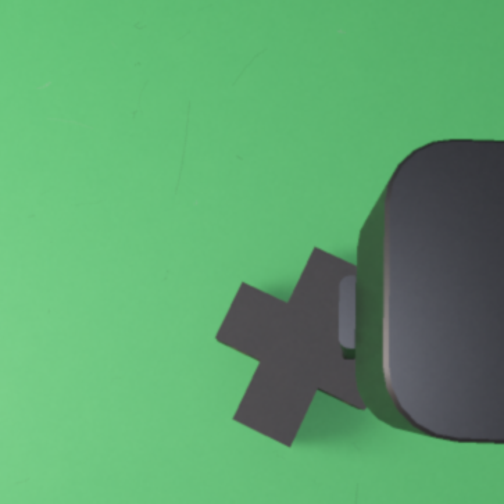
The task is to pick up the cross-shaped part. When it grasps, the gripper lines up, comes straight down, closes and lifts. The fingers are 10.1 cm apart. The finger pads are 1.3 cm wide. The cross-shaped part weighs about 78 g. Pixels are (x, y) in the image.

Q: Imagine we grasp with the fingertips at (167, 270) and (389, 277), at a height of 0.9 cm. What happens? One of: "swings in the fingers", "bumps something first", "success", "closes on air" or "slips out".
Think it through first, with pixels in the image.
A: Way in: clear.
The fingers overlap it by 1.7 cm from their tips.
Width at the pads: 2.7 cm
Once gripped, the pads press on it head-on.
Weight: about 78 g
Center of mass: (301, 346), 3.6 cm horizontally from the middle of where it's gripped
The pads can hold that.
Answer: success
